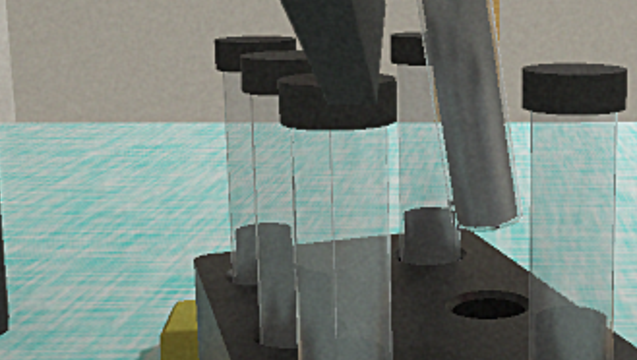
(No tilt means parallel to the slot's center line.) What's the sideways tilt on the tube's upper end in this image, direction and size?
Left, 8.3°

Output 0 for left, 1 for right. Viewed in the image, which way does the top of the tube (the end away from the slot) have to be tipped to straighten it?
1

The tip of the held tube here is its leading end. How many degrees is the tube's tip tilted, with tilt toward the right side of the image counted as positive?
8.3°

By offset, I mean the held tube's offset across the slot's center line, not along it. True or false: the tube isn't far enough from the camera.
True
